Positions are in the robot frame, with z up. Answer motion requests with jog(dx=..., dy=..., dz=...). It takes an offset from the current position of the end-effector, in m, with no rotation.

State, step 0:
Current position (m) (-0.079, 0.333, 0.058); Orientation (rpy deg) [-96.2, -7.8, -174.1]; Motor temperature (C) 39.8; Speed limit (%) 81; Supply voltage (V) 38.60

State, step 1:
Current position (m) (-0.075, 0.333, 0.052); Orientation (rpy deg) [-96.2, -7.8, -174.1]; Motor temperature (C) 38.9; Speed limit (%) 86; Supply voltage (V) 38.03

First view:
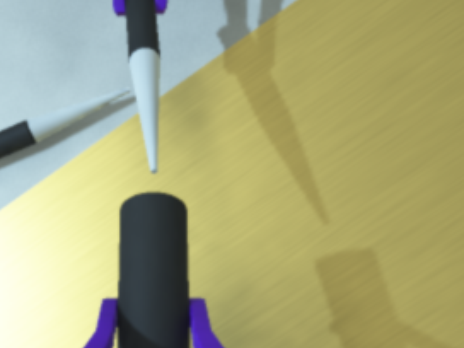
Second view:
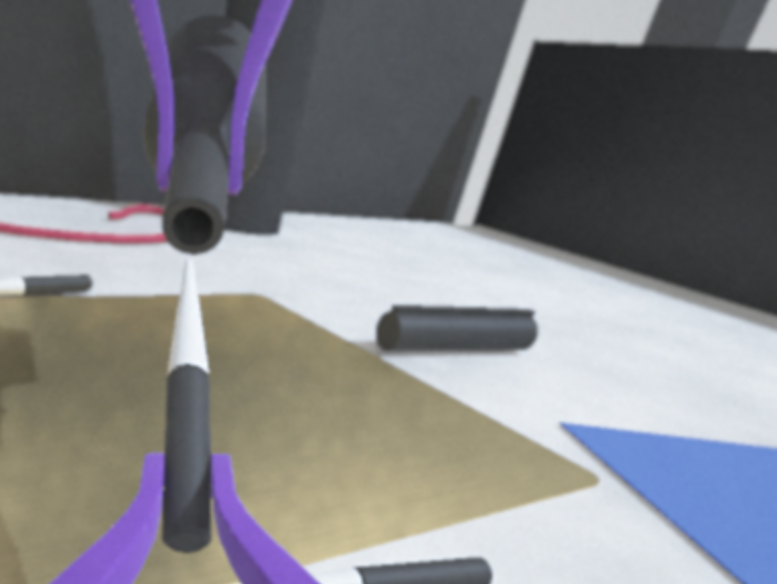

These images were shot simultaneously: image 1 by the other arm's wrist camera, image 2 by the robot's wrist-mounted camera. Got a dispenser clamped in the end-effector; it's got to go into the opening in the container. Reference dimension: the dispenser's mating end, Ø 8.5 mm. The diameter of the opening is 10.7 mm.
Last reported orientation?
[-96.2, -7.8, -174.1]
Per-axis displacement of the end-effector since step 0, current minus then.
(0.004, 0.000, -0.006)
